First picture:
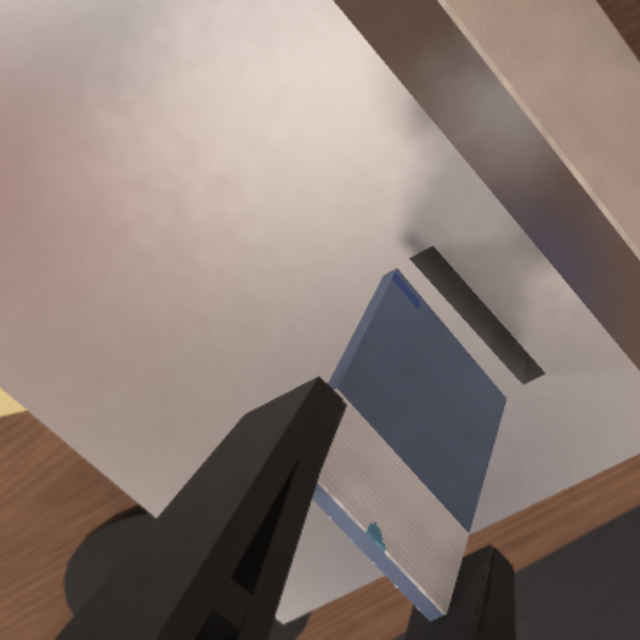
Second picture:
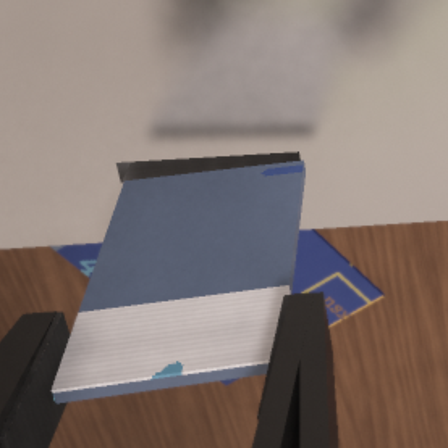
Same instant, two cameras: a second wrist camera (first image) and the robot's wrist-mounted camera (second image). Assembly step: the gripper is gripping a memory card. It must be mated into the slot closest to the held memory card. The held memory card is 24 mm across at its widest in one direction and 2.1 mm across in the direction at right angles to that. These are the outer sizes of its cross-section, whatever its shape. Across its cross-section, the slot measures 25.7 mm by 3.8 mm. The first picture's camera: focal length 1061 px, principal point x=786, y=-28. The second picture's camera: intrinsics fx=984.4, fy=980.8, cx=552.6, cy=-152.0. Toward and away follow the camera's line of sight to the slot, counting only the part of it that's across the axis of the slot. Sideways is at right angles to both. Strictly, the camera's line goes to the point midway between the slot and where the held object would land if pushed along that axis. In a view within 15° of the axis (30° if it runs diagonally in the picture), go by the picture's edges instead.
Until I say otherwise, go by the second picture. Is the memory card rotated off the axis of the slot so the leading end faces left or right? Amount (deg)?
Left, 4°
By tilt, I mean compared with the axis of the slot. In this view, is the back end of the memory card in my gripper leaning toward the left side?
No
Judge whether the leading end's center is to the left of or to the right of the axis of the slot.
Right
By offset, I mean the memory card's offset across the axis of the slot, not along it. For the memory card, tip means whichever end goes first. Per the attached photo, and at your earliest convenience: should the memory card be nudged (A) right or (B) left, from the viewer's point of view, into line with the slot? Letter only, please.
B
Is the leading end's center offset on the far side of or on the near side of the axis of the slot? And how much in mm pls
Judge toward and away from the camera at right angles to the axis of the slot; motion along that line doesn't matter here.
Near side, 3 mm
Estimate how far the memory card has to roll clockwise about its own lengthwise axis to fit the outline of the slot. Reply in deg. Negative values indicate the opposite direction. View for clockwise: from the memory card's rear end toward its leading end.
0
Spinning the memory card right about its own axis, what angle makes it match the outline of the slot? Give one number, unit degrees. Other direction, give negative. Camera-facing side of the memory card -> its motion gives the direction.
0
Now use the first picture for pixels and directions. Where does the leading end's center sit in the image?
x=447, y=337
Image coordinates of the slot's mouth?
x=479, y=317
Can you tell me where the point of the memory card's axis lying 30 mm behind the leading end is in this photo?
x=373, y=529
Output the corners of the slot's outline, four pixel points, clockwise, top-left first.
x=408, y=258, x=433, y=245, x=546, y=373, x=523, y=385
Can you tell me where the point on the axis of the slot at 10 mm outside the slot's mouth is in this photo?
x=464, y=373
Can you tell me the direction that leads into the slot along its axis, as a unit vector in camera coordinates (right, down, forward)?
[-0.08, -0.39, 0.92]
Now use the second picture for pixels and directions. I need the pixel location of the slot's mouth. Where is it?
x=210, y=167
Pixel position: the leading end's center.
x=216, y=175
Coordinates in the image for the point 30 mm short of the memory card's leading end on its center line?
x=172, y=366
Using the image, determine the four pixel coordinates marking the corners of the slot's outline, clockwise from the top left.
x=115, y=162, x=299, y=151, x=302, y=172, x=120, y=183
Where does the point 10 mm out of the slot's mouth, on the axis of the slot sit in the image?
x=191, y=219
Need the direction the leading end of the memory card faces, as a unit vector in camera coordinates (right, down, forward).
[-0.14, -0.41, 0.90]
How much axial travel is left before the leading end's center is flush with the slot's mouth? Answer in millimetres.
4 mm
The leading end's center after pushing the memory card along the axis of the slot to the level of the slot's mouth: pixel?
x=224, y=153
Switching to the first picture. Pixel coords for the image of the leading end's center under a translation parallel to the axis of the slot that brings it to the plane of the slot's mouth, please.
x=454, y=314
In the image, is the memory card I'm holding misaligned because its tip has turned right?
Yes
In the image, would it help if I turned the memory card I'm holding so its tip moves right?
No
